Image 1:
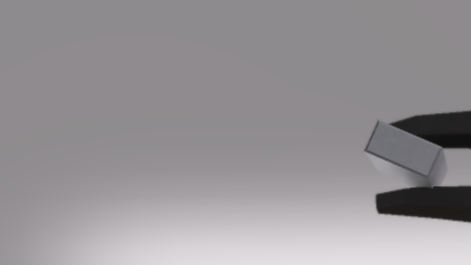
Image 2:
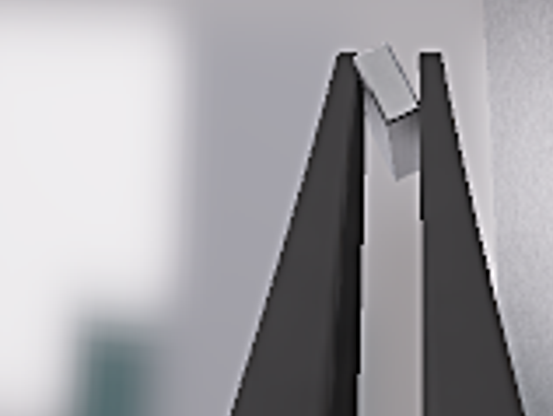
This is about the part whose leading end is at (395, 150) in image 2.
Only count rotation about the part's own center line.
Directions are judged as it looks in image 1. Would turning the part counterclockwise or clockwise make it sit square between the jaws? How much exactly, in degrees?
counterclockwise, 26 deg

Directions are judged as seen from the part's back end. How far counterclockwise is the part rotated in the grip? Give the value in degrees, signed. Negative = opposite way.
26

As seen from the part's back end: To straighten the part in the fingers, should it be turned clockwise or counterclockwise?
clockwise
